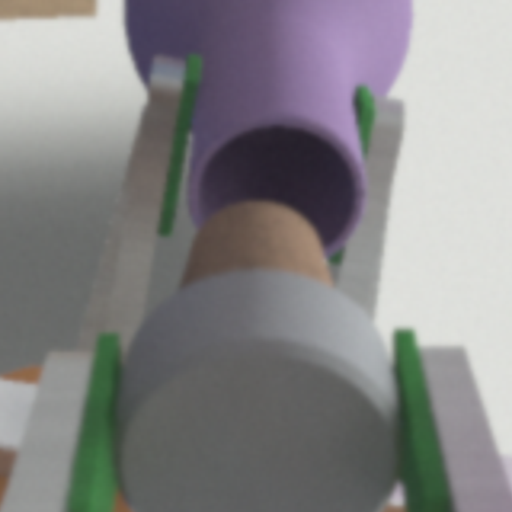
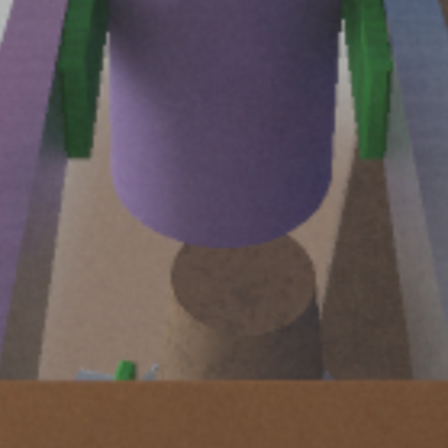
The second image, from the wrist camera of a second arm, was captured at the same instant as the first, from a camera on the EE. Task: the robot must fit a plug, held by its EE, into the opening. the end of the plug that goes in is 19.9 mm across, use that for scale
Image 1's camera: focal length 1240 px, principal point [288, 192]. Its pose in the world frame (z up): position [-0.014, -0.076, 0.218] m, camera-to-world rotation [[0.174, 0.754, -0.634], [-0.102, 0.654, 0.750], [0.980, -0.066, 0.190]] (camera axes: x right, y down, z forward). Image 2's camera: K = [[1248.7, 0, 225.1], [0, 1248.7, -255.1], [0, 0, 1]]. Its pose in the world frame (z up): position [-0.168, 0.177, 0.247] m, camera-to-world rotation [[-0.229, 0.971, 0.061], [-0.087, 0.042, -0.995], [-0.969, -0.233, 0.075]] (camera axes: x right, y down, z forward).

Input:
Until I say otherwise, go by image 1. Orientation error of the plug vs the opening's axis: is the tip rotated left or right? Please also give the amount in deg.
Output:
0 deg
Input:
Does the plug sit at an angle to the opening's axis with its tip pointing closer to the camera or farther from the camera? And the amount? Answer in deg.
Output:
0 deg
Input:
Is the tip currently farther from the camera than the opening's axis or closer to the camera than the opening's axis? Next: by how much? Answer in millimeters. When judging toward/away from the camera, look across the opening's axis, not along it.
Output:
farther, 1.1 mm
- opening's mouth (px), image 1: [277, 196]
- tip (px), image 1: [255, 259]
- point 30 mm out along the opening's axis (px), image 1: [283, 328]
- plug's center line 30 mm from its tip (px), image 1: [258, 416]
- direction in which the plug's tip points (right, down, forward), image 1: [-0.03, -0.47, 0.88]
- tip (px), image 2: [243, 275]
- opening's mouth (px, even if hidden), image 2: [221, 167]
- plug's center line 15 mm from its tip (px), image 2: [240, 373]
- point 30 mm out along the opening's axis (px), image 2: [217, 369]
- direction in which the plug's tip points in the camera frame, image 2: [0.02, -0.92, -0.39]
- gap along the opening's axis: 13.6 mm
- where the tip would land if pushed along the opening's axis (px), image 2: [246, 179]
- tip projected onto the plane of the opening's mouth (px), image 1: [255, 205]
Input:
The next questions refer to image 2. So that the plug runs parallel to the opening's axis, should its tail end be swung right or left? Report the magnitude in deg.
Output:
0 deg
